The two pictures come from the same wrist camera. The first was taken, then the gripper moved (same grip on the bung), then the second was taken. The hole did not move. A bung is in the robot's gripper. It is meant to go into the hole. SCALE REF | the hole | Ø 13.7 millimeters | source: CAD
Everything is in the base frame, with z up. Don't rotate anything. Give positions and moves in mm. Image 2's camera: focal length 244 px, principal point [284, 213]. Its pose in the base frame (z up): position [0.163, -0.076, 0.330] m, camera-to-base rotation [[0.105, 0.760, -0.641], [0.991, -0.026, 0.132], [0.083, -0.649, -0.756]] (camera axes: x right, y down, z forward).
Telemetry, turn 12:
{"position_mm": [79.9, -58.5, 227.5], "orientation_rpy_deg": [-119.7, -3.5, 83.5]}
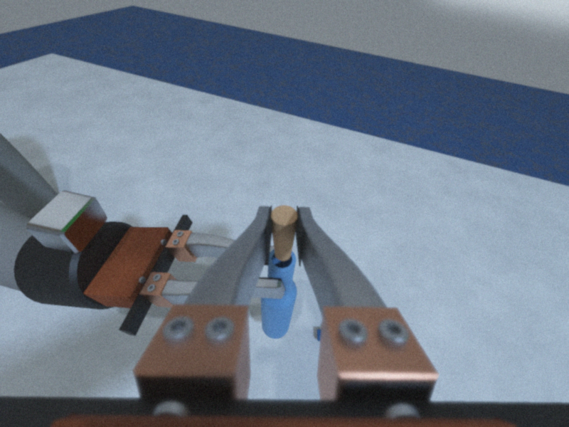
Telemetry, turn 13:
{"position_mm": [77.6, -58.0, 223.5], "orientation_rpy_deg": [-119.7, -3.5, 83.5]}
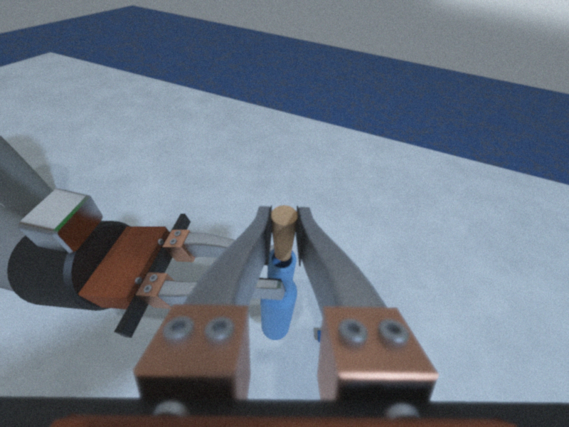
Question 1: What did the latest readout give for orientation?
[-119.7, -3.5, 83.5]
